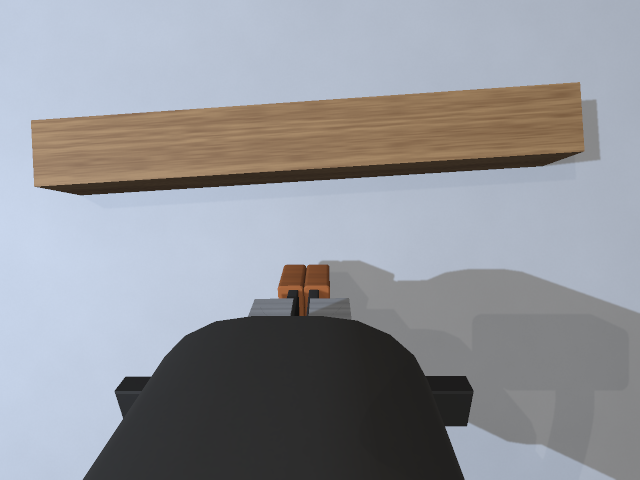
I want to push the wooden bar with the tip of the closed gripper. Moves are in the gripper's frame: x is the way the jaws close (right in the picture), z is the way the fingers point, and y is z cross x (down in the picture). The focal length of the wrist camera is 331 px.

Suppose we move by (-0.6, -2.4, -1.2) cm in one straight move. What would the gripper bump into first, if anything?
Nothing

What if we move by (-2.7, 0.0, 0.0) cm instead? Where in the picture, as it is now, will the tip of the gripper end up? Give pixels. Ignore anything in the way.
(247, 284)

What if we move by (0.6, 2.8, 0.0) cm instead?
(321, 335)

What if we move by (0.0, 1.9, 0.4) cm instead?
(309, 314)

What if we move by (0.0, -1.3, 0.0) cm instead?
(306, 256)

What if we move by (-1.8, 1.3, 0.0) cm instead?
(270, 308)

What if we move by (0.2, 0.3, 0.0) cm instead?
(311, 290)
